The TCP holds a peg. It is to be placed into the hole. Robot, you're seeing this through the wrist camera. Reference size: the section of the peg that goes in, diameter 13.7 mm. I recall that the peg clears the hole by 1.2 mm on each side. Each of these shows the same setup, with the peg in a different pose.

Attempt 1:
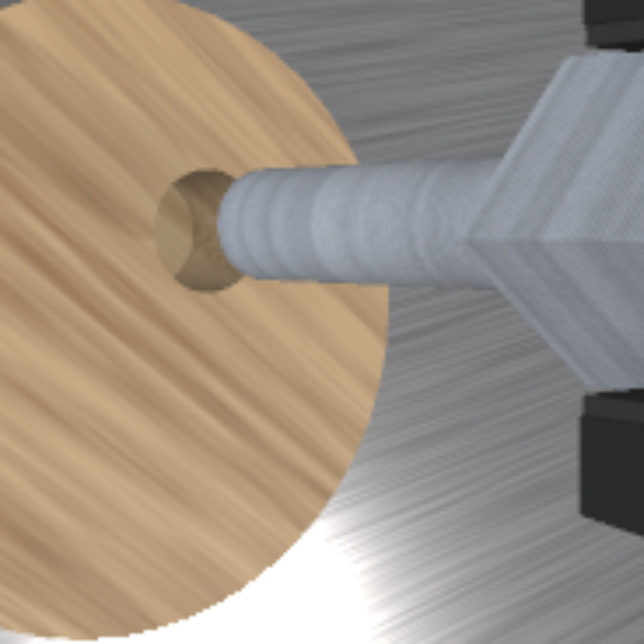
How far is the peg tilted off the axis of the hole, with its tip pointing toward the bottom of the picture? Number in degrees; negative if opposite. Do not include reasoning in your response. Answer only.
0

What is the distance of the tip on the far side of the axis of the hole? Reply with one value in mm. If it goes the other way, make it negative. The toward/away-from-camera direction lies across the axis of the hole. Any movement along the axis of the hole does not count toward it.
-0.2

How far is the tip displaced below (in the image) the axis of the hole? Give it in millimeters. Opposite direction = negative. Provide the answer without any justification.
-0.7

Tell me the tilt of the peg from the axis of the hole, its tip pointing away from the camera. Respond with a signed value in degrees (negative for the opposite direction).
0
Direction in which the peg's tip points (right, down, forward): [-0.68, -0.01, 0.73]

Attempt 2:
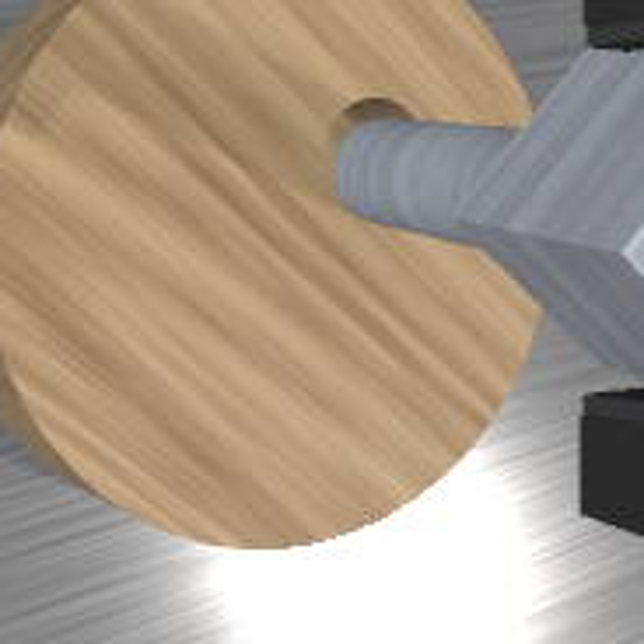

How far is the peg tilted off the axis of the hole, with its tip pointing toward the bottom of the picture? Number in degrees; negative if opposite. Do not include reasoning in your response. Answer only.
-3

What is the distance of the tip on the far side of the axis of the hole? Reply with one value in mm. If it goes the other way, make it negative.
-1.2

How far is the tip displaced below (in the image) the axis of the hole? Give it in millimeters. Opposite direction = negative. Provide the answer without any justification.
+1.5

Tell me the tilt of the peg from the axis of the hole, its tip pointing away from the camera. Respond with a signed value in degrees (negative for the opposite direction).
+8
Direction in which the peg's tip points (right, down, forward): [-0.46, -0.11, 0.88]

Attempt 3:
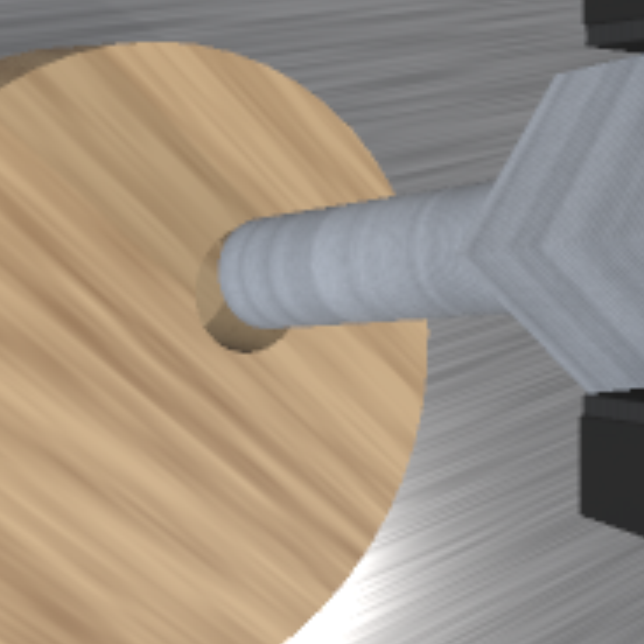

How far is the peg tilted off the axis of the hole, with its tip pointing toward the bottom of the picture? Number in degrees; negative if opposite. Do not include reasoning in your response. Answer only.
+8

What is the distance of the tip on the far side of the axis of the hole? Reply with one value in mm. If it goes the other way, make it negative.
-0.7

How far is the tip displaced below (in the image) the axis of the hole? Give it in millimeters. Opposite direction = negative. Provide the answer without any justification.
-2.0

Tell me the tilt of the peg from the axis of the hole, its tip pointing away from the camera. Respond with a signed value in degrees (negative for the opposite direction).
+2
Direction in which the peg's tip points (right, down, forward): [-0.68, 0.07, 0.73]

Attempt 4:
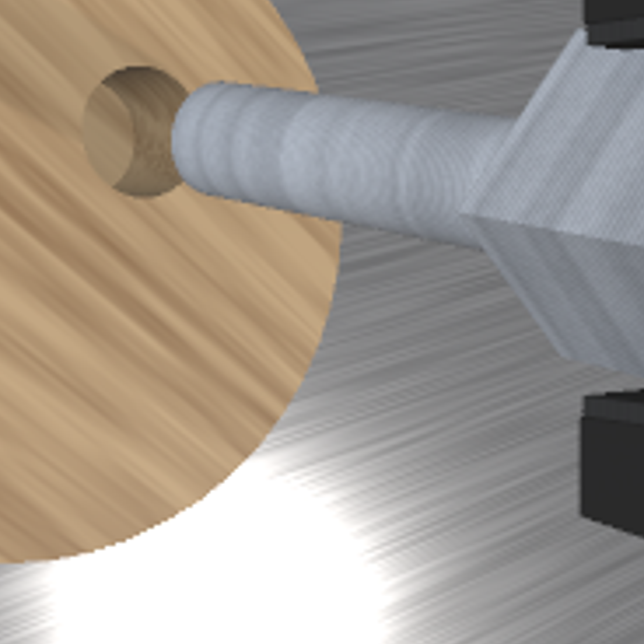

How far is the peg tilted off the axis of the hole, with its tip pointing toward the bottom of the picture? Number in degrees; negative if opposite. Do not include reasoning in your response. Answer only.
-8

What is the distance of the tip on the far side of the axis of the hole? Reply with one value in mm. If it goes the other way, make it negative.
+4.6

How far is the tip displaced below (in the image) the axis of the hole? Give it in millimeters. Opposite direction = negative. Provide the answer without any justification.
+1.2

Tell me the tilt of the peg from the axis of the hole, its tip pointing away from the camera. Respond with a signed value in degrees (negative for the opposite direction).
-7
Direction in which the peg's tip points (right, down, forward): [-0.75, -0.15, 0.64]

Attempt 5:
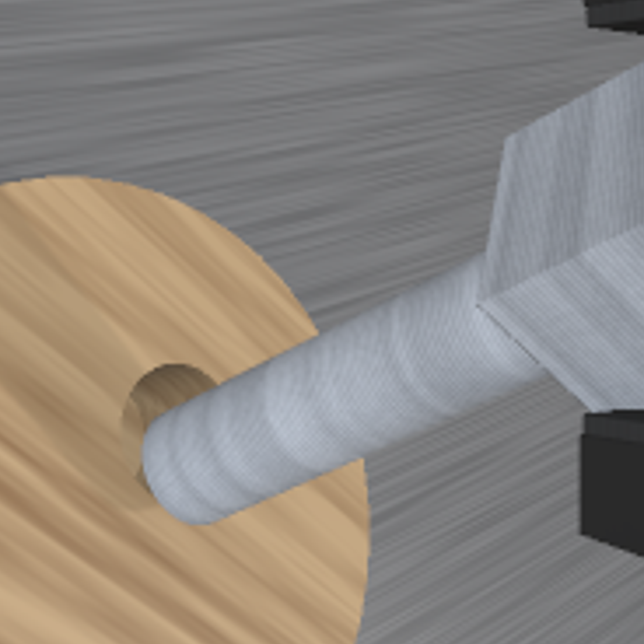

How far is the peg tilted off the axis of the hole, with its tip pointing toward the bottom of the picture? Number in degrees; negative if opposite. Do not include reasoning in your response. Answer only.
+15

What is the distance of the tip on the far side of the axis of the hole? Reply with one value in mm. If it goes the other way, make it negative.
-2.4

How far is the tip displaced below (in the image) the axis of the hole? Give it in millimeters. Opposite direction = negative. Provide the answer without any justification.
+4.6

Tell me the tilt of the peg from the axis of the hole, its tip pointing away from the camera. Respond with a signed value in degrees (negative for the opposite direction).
-6
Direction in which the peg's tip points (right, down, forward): [-0.78, 0.39, 0.50]

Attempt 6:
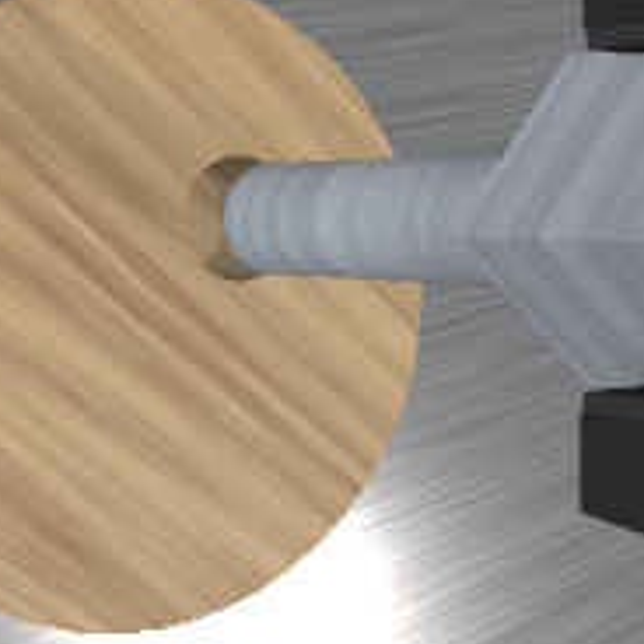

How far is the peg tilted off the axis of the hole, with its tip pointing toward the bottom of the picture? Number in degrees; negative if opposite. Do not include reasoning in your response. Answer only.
0

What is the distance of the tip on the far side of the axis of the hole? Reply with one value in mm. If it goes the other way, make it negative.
0.0

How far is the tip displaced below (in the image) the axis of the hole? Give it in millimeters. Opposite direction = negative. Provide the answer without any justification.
0.0

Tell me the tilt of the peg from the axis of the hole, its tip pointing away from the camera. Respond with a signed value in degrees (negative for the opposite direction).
0
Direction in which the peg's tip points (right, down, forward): [-0.67, -0.02, 0.74]

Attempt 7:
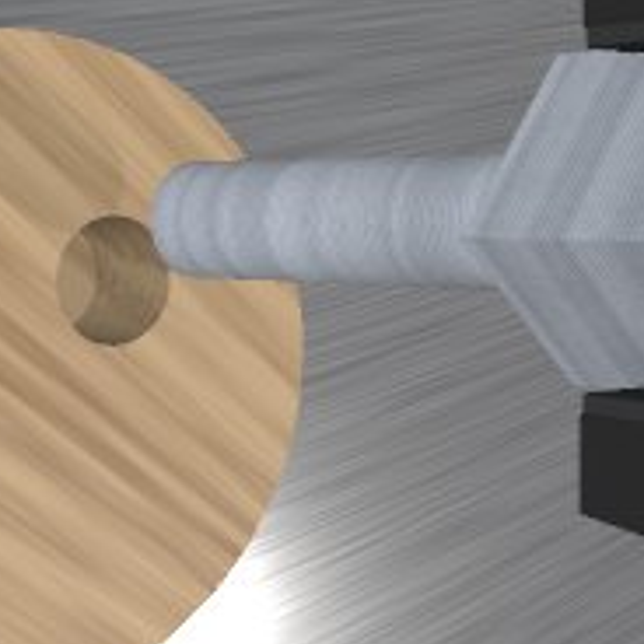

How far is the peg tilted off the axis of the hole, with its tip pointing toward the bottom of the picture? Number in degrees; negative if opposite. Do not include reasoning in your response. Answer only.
0

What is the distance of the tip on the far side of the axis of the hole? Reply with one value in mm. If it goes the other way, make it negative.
+2.1

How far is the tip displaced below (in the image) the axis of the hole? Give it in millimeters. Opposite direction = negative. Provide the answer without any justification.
-7.7

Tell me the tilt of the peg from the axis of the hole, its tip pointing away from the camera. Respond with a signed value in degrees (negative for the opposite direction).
-5
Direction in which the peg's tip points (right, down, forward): [-0.79, -0.02, 0.61]

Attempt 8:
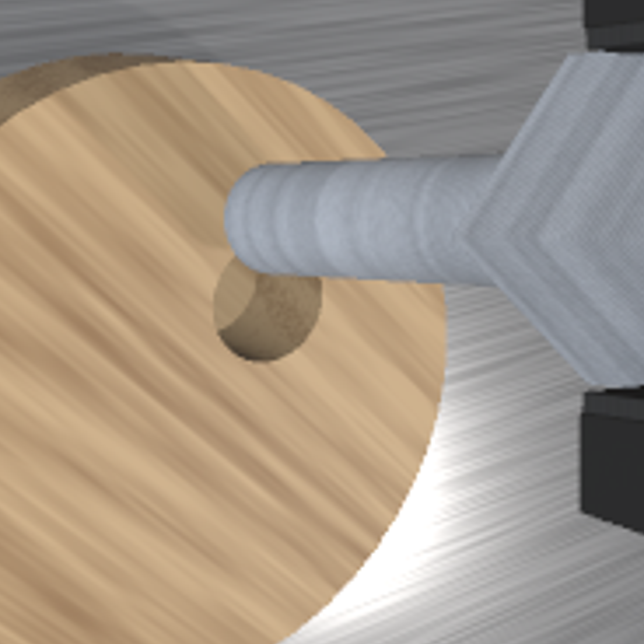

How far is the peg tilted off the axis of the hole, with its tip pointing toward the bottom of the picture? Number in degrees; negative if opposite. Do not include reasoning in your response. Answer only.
+8

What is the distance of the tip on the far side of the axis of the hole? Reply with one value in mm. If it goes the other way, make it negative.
-6.4

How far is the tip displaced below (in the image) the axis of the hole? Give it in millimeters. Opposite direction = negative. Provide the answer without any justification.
-9.7

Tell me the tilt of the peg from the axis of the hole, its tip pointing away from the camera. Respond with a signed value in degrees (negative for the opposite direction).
0
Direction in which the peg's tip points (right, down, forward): [-0.67, -0.02, 0.74]
